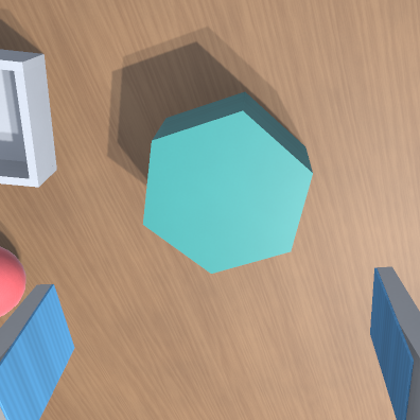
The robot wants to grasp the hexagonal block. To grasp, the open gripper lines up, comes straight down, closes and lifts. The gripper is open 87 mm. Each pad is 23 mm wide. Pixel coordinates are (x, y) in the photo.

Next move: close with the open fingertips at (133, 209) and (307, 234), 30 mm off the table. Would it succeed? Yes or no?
Yes
